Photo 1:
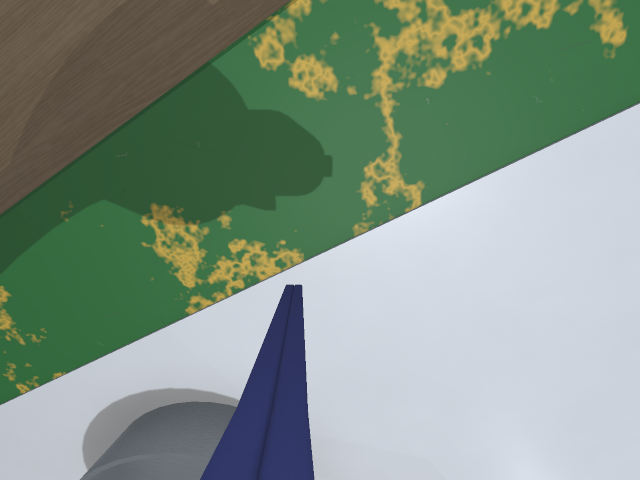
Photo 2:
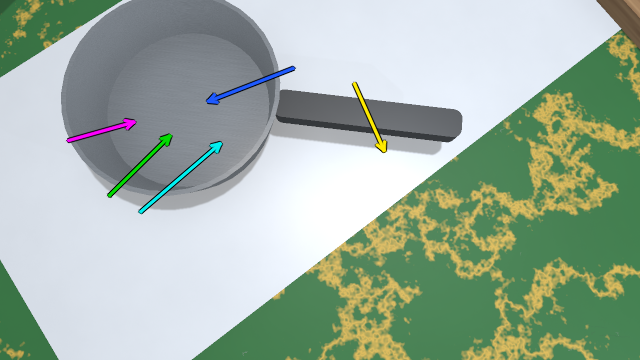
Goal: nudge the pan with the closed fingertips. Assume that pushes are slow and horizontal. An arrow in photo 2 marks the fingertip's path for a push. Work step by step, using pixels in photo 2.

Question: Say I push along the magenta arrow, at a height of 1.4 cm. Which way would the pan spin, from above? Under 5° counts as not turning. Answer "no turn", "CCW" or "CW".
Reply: Center of mass: (195, 103)
Path: (68, 140) to (133, 122)
Looking along the push, its line passes 0.1 cm right of the center of mass.
That leaves almost no lever to turn it.
Answer: no turn
